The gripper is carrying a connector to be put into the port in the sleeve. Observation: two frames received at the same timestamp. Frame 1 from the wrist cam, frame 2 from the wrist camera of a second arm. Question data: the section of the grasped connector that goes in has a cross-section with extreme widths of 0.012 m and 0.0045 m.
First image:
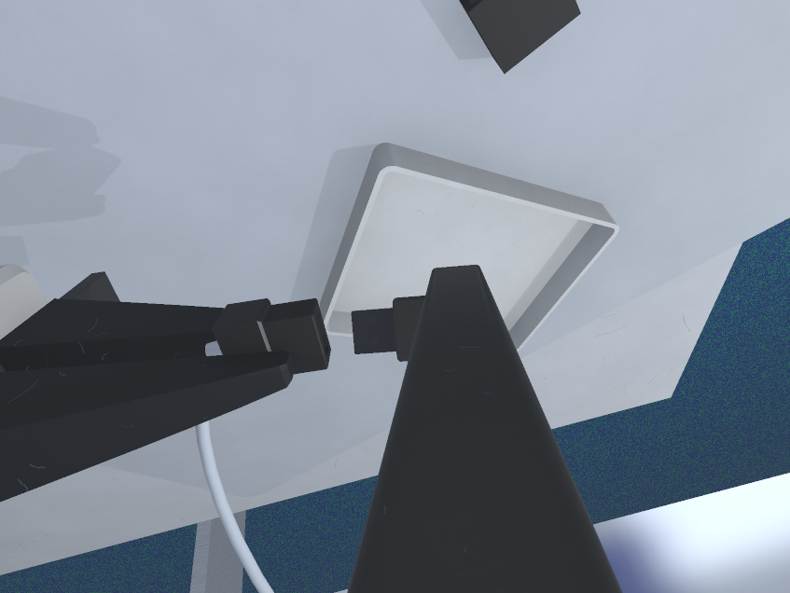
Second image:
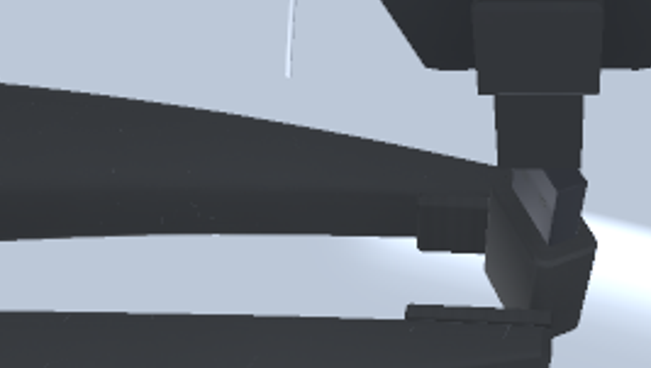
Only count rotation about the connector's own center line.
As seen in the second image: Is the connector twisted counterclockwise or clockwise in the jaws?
counterclockwise
